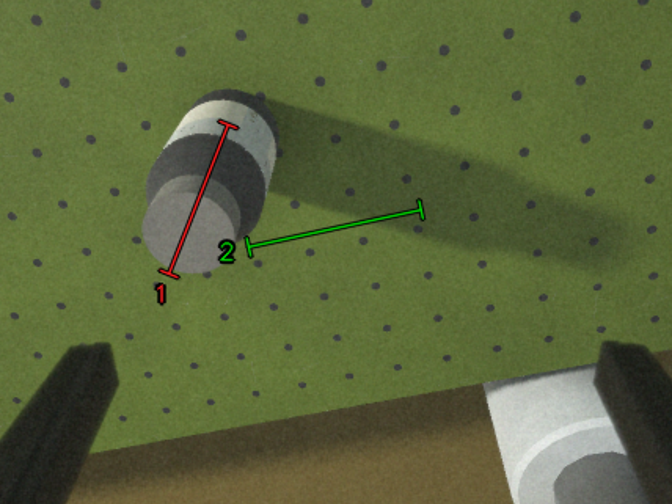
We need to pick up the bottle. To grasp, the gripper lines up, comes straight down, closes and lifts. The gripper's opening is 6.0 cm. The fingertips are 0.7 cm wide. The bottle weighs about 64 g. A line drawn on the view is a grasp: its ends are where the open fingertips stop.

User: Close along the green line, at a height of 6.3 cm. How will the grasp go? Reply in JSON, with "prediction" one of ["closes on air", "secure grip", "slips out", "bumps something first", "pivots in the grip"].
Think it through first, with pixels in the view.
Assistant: Open fingertips: (248, 247) and (421, 209)
Way in: a finger hits the bottle at (231, 243).
Answer: {"prediction": "bumps something first"}
